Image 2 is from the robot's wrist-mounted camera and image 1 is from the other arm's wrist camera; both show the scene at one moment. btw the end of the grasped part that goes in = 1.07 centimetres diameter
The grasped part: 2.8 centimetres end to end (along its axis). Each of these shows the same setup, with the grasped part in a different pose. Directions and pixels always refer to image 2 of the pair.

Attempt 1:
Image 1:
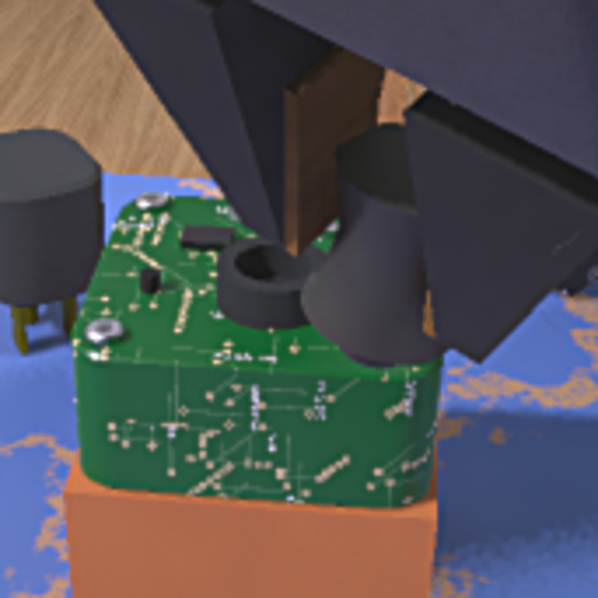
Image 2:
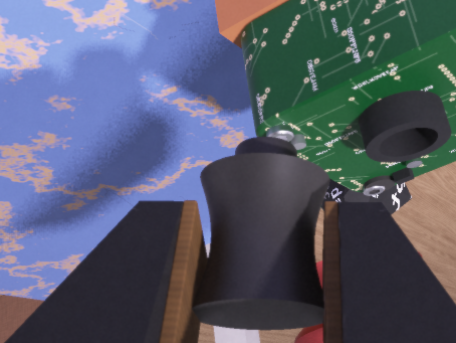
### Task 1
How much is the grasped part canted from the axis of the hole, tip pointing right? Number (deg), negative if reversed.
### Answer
10.4
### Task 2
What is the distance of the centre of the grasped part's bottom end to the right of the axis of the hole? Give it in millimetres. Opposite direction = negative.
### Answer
-26.1
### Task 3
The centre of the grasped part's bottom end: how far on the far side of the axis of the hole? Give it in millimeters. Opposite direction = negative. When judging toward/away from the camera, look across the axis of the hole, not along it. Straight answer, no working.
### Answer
-20.5
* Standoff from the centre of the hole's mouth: 4.8 mm

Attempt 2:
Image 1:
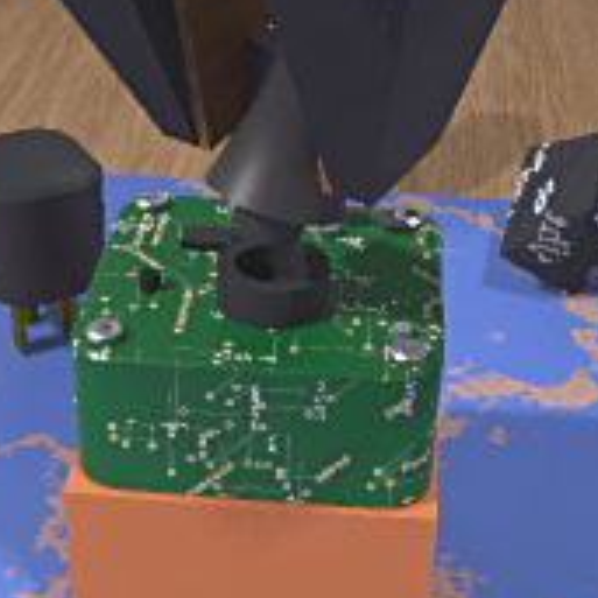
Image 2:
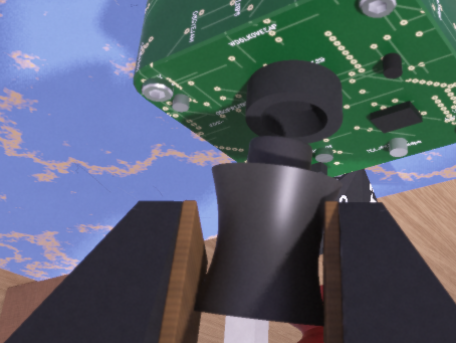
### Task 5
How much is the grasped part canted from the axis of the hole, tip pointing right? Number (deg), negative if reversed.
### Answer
5.8
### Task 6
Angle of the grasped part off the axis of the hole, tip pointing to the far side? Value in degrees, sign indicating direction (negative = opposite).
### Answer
-16.9
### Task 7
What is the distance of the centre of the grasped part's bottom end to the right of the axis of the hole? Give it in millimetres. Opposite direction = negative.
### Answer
-2.1
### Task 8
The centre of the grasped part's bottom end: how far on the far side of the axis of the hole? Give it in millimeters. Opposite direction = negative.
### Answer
-5.1
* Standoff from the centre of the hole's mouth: 8.2 mm

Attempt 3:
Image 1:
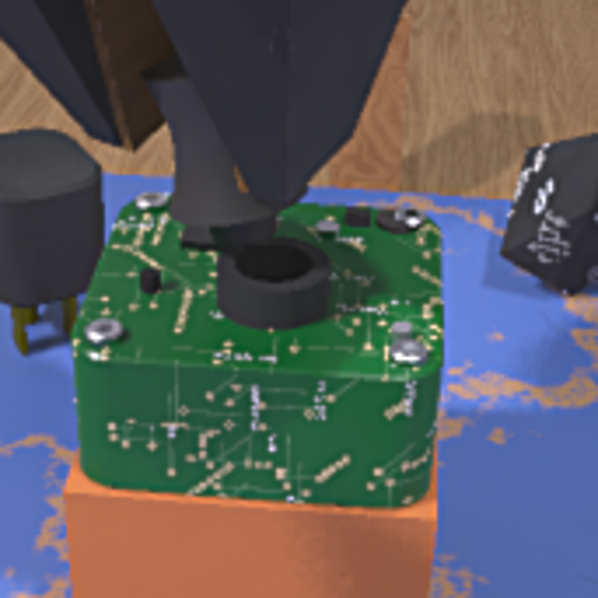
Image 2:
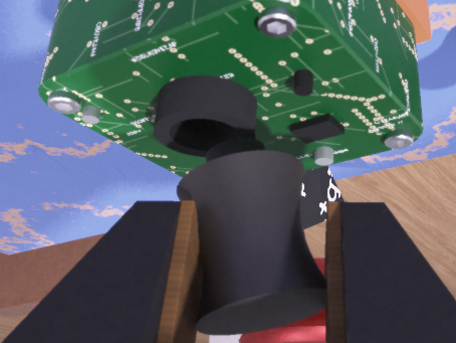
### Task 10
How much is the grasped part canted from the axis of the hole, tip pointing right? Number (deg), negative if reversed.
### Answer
-12.9
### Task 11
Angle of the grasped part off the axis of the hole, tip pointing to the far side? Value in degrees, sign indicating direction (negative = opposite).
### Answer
2.8
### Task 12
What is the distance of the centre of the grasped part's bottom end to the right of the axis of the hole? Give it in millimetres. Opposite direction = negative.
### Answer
5.5
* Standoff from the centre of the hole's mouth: 3.2 mm

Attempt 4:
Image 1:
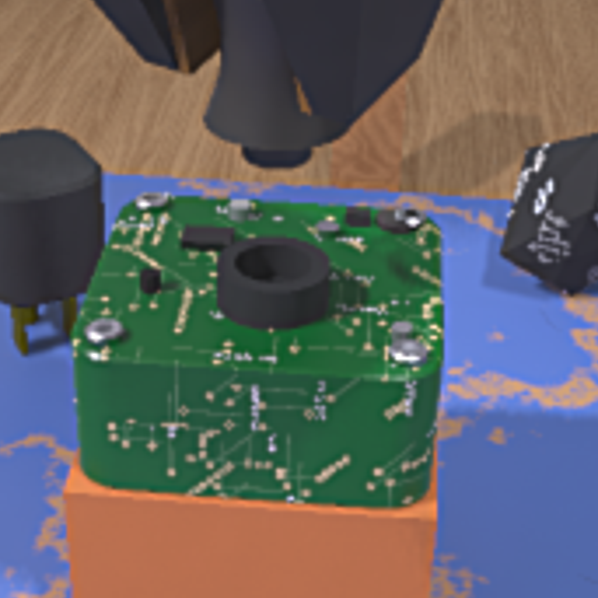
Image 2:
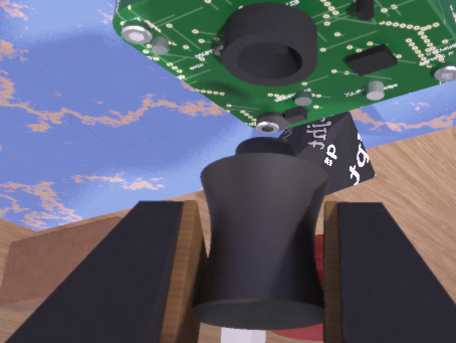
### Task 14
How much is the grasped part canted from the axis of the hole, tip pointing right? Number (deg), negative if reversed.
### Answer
0.0
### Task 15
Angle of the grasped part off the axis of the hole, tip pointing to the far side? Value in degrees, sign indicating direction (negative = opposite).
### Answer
0.0
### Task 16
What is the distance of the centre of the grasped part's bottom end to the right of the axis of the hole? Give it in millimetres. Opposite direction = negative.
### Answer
0.0
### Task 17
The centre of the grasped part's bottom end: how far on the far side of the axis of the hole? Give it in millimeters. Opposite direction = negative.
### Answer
0.0
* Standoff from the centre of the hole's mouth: 18.3 mm

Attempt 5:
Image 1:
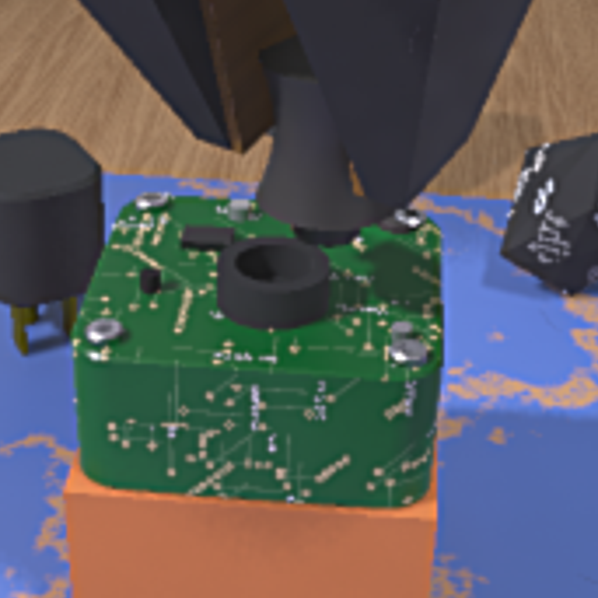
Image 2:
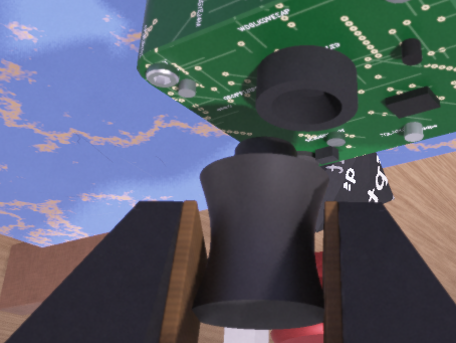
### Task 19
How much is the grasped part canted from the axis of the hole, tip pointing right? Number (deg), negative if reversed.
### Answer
-0.3
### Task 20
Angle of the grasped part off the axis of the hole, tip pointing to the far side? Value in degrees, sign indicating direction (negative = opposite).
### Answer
-0.5
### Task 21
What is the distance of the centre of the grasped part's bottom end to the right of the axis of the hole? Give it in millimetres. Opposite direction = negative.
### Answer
-6.9
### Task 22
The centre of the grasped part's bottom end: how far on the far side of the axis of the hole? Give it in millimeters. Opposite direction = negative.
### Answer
3.8
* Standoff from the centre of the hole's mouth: 6.4 mm
